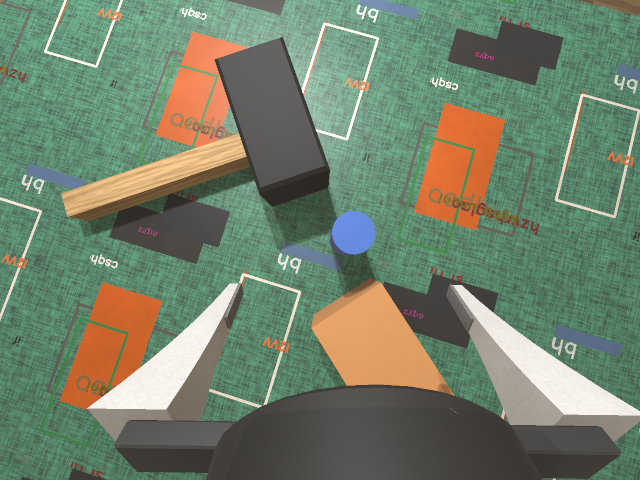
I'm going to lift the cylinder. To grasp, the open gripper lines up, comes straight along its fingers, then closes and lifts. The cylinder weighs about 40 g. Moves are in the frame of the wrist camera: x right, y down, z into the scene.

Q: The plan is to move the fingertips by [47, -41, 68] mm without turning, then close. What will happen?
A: A finger hits the cylinder on the way in.

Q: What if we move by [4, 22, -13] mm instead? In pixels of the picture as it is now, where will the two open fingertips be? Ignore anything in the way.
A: [243, 347] and [473, 350]

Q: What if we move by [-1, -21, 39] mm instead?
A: [260, 242] and [414, 243]

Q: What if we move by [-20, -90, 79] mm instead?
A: [247, 152] and [370, 152]

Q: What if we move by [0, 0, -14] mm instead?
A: [232, 294] and [463, 296]

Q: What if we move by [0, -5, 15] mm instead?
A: [251, 273] and [433, 274]

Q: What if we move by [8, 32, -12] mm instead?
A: [252, 369] and [479, 371]

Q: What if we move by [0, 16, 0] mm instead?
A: [242, 324] and [447, 325]

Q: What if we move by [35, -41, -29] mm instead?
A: [318, 186] and [588, 186]
